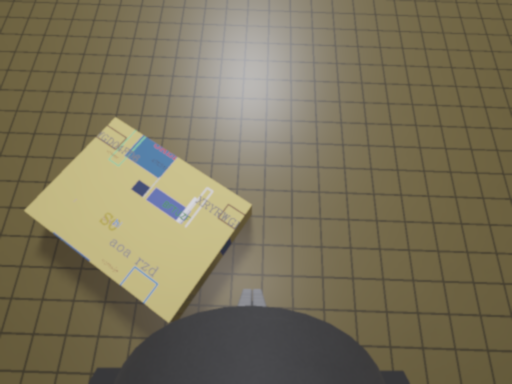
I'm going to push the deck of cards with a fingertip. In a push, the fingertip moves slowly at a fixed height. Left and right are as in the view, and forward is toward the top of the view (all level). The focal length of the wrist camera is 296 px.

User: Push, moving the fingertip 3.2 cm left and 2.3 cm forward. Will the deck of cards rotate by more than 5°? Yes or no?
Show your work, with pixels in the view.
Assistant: The push goes from [252, 295] to [186, 243].
In the view, it goes mostly left.
The center of mass is at [145, 212].
The push's line passes through the center of mass.
Pushing left, through the center of mass, slides it with almost no turn.
Answer: No
